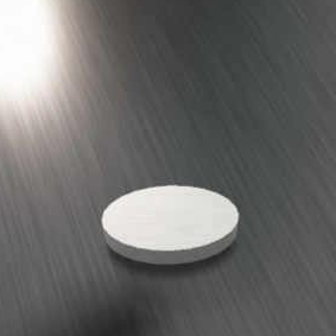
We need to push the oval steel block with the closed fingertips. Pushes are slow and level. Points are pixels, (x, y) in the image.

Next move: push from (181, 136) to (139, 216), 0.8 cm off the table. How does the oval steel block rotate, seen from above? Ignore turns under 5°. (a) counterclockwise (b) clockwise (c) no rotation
a
